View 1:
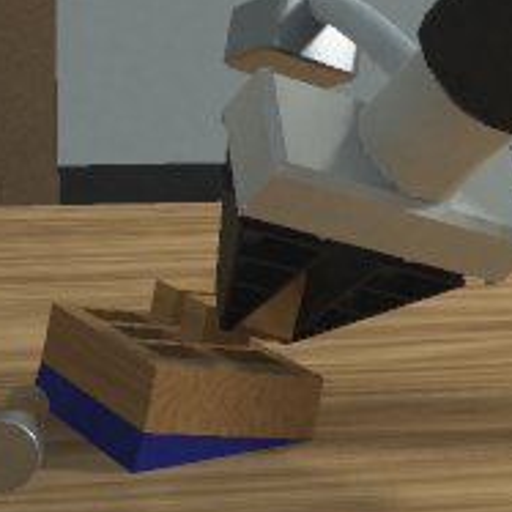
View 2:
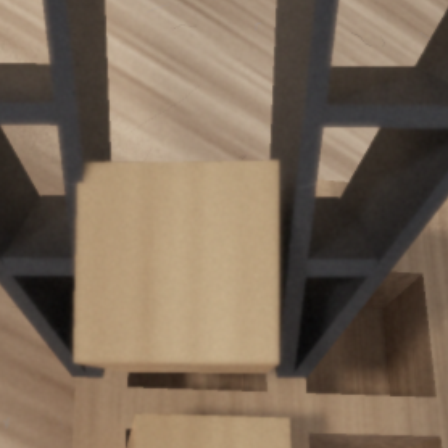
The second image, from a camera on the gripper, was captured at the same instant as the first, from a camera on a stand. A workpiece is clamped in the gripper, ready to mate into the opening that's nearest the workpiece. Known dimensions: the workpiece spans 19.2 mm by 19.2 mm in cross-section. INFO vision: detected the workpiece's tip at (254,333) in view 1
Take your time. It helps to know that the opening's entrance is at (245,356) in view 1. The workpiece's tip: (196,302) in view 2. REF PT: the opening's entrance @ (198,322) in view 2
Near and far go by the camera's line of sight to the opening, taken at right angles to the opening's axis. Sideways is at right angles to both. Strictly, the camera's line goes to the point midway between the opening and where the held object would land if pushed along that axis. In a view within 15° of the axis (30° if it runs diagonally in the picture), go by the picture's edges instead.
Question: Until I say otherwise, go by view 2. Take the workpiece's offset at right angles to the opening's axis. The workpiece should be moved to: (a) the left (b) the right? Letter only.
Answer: b

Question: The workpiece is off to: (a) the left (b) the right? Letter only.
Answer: a

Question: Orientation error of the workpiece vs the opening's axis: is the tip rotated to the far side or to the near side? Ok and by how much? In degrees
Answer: far side, 17°

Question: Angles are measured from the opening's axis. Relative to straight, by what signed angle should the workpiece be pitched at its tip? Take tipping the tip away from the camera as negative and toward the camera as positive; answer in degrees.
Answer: +17°

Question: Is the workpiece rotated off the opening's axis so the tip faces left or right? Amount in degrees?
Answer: right, 6°

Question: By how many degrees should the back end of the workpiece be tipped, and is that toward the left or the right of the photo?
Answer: 6°, toward the right.
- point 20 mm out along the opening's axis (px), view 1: (256,300)
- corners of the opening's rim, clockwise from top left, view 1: (207,347), (258,350), (285,365), (232,361)
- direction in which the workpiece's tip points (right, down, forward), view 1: [-0.21, 0.93, -0.29]
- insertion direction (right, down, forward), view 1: [-0.19, 0.98, 0.02]
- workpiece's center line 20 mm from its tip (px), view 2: (184,278)
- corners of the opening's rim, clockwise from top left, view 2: (131,256), (263,264), (267,392), (127,387)
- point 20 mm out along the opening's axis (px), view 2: (221,269)
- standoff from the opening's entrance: 8.2 mm
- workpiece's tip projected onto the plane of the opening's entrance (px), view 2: (188,322)
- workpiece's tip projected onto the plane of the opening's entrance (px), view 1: (249,356)

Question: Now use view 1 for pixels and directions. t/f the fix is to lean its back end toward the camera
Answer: true
